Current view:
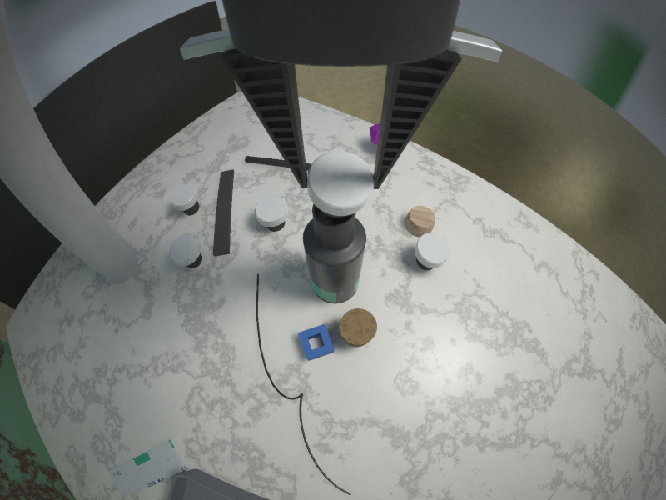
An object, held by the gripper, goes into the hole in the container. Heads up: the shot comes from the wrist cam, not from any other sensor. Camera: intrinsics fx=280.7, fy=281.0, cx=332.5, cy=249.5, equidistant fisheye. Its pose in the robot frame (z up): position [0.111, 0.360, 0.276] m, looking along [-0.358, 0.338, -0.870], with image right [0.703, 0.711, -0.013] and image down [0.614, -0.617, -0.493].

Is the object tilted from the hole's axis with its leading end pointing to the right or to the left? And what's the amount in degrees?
left, 5.9°

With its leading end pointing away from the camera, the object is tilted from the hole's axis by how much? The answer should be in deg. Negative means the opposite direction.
+14.3

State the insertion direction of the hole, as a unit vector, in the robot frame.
[0.00, 0.00, -1.00]

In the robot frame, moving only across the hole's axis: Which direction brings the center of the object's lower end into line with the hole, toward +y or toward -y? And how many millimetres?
-y, 0.8 mm

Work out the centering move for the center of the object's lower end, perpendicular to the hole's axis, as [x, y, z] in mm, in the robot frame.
[-0.9, -0.8, 0.0]

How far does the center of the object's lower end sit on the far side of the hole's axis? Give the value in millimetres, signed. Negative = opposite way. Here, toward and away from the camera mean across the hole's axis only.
-0.1

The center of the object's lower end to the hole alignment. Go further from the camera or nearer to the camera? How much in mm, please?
further, 0.1 mm

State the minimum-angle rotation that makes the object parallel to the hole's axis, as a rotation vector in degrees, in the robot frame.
[-6, -14, 0]
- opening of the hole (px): (334, 208)
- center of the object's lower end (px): (335, 201)
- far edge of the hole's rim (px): (333, 193)
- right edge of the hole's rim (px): (354, 208)
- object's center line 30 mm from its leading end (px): (341, 178)
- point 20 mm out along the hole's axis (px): (333, 188)
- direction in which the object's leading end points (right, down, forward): [-0.09, 0.26, 0.96]
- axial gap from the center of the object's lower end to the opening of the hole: 7.9 mm
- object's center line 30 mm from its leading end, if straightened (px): (335, 168)
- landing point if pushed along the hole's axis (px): (335, 208)
